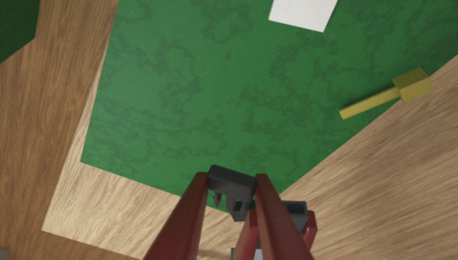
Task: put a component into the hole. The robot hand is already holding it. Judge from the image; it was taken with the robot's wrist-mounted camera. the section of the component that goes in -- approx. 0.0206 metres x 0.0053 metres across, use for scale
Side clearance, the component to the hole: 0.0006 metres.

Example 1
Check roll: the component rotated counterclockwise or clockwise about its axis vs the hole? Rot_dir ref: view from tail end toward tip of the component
clockwise
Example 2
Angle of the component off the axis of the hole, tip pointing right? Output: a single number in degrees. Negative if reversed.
0
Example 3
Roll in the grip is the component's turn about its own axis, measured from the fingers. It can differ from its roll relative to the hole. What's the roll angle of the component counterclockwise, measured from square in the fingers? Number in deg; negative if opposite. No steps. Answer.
-19
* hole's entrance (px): [285, 208]
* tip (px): [230, 207]
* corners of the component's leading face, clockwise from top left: [218, 198], [247, 208], [244, 217], [214, 206]
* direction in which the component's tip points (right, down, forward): [0.00, 0.65, 0.76]
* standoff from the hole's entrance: 0.2 mm
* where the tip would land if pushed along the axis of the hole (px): [230, 207]
